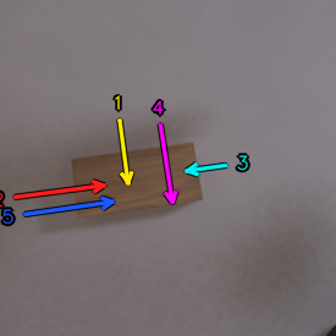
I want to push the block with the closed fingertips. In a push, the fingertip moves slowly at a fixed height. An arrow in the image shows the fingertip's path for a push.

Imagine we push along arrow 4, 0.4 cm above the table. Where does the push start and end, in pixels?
From [160, 124] to [172, 202]

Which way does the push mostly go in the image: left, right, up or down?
down

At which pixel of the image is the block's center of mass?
[136, 180]

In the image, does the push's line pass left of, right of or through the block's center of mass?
Right of it

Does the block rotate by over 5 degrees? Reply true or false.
true
